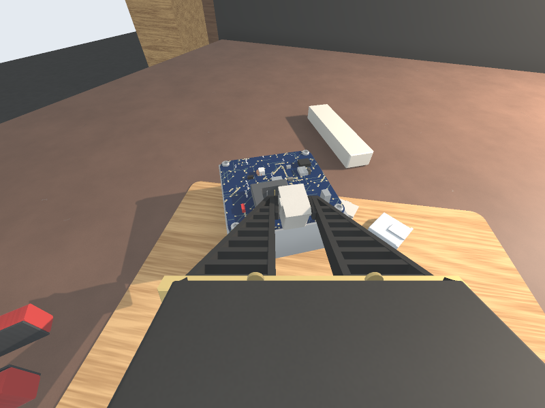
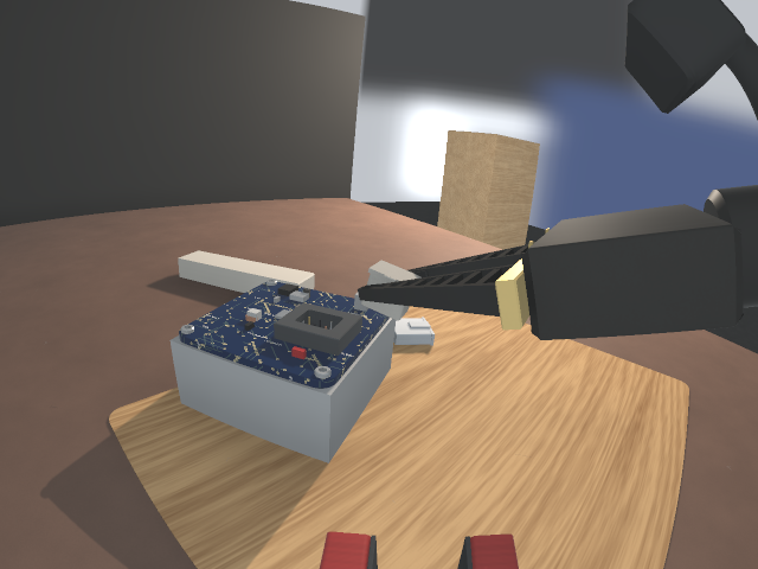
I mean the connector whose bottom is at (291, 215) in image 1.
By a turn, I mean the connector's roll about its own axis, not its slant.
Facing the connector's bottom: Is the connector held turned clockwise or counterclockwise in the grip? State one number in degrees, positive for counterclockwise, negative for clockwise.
-11
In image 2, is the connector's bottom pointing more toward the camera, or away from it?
away
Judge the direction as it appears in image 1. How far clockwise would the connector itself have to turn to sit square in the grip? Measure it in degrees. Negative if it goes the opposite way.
11
